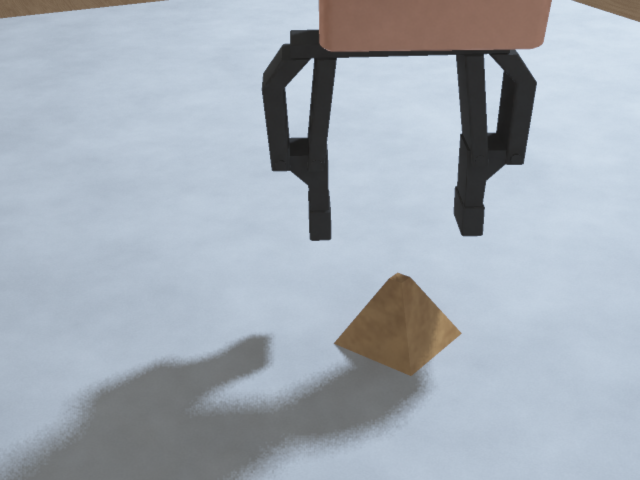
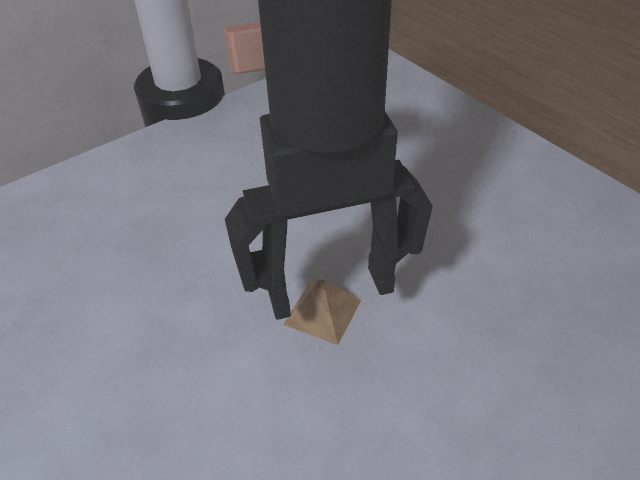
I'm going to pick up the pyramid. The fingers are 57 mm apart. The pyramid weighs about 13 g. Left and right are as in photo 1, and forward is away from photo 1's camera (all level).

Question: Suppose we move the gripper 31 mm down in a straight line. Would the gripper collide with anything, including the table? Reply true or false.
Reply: false
